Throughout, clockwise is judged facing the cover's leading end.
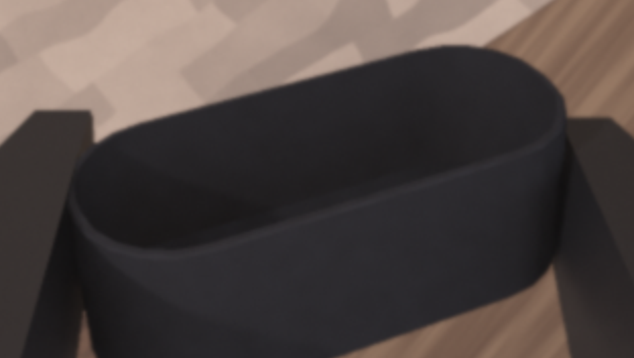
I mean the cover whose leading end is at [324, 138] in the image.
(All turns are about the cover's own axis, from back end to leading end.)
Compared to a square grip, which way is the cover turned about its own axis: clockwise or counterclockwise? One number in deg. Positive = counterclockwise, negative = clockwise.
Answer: 22
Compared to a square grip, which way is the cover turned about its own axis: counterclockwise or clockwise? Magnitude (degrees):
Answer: Counterclockwise, 22°
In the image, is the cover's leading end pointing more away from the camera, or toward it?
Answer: Toward
